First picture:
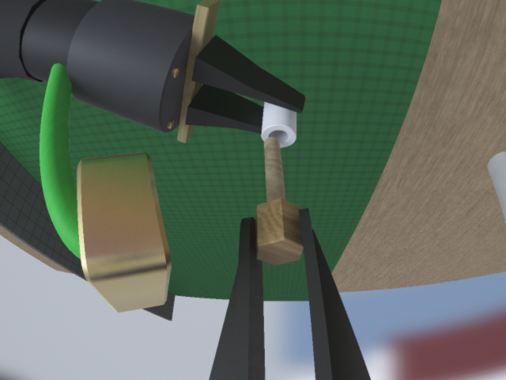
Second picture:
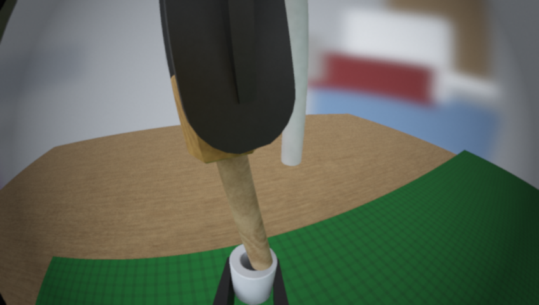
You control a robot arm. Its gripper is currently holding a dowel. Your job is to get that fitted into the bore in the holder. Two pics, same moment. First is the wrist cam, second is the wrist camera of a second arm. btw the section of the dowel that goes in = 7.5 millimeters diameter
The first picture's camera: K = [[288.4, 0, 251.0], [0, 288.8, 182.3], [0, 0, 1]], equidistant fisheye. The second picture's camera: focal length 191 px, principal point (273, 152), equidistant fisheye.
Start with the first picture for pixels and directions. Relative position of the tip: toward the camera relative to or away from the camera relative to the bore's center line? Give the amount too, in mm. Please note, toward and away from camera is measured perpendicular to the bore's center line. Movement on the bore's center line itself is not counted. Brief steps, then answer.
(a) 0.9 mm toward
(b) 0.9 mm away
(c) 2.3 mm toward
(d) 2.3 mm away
The first picture: tip at (271, 142), bore at (278, 137)
The second picture: tip at (262, 262), bore at (253, 259)
Let g be the gap along the axis, d the offset away from the first picture's camera, and s the offset to the right in the first picture
s ≈ -3.4 mm
In the first picture it looks 2.9 mm out along the axis: 0.76 g + 0.65 d + 0.01 s = 2.9
In the second picture it looks 3.1 mm across the axis (right is positive): 0.96 d - 0.27 s = 3.1
Solving: g = 1.9 mm, d = 2.3 mm
Final answer: d
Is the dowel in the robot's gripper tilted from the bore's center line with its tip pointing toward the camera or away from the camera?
Away
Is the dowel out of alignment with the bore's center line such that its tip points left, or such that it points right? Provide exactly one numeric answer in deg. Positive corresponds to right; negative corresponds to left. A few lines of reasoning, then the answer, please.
Tip at (271, 142)
50 mm back along its center line: (278, 228)
If it were straight, that would be at (264, 240)
The difference has a component of 12.4 px right
At about 2.6 px/mm, that's 12.4 / 2.6 = 4.8 mm
Its back end leans asin(4.8 / 50) = 6° that way, so its tip points left
Final answer: -6
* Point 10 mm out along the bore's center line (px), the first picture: (278, 153)
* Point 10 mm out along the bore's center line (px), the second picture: (253, 242)
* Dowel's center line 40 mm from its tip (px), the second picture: (231, 157)
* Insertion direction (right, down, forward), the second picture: [-0.08, 0.91, 0.40]
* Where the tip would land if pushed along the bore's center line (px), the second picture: (262, 265)
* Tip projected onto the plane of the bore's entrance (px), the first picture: (271, 139)
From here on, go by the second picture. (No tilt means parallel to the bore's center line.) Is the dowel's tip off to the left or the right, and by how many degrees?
The right, 13°
